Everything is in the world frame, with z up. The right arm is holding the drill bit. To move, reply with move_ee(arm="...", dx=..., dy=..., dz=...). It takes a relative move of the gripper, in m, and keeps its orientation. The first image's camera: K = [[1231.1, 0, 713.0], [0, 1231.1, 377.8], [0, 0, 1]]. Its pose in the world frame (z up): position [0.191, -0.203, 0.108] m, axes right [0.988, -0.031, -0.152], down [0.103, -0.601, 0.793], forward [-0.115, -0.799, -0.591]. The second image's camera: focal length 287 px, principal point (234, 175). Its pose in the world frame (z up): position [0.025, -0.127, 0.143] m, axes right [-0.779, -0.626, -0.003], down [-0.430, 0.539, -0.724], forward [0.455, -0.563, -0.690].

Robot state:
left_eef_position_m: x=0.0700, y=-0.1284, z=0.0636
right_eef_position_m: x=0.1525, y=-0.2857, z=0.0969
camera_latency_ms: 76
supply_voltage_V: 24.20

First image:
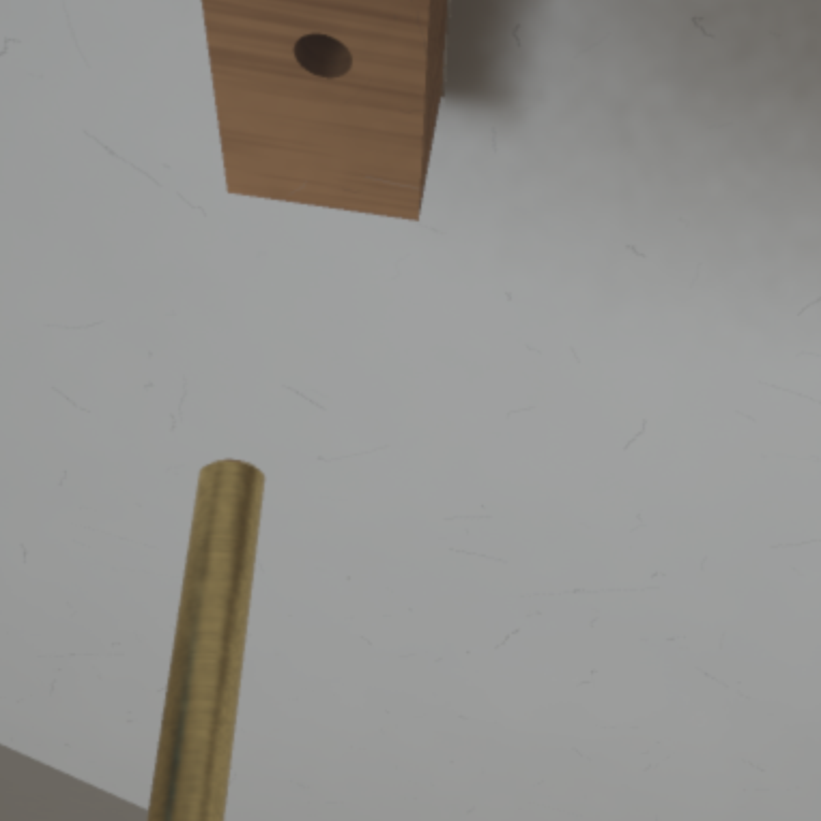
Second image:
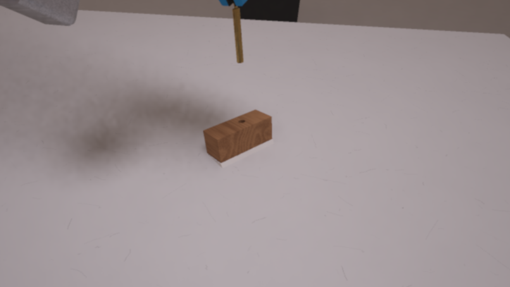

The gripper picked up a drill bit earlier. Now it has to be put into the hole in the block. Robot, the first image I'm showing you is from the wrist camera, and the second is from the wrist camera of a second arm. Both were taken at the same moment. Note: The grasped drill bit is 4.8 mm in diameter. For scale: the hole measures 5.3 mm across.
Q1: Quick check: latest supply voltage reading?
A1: 24.20 V
